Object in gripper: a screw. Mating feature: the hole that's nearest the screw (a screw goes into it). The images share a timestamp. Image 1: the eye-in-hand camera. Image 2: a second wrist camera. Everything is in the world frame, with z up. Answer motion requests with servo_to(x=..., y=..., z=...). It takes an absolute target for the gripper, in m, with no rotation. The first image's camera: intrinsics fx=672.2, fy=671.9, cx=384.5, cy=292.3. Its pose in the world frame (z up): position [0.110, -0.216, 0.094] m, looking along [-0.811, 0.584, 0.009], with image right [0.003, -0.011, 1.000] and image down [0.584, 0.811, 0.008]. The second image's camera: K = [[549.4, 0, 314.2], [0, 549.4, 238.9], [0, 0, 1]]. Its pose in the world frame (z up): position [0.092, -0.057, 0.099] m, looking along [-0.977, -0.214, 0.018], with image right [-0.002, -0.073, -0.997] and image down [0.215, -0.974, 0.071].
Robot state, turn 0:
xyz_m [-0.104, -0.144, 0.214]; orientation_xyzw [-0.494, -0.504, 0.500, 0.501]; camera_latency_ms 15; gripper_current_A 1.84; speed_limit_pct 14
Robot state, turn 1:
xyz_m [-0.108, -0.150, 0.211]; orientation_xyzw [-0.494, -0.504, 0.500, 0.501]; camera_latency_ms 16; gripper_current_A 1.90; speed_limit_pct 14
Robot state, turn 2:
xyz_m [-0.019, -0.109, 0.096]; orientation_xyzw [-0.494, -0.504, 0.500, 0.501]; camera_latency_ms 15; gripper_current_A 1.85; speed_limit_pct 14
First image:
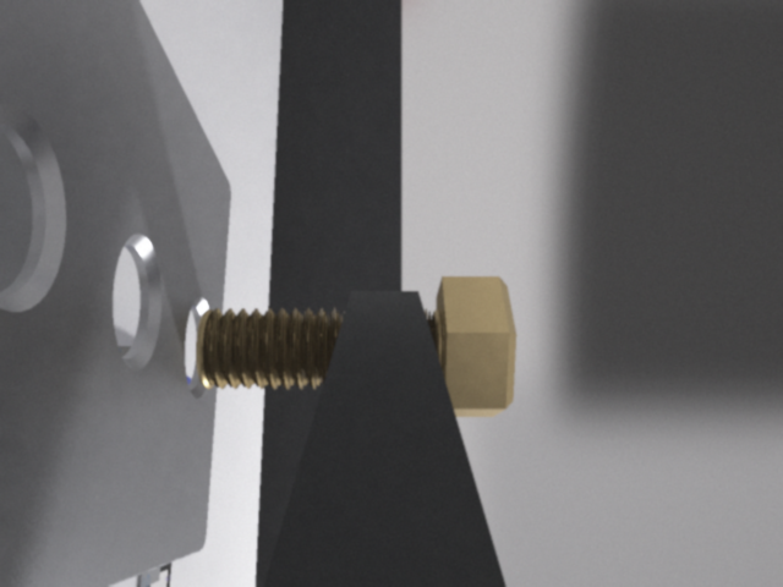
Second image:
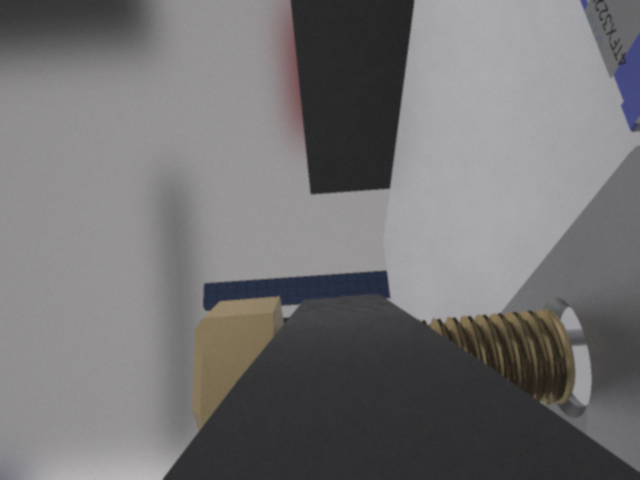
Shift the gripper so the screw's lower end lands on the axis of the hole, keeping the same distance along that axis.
servo_to(x=-0.019, y=-0.109, z=0.096)
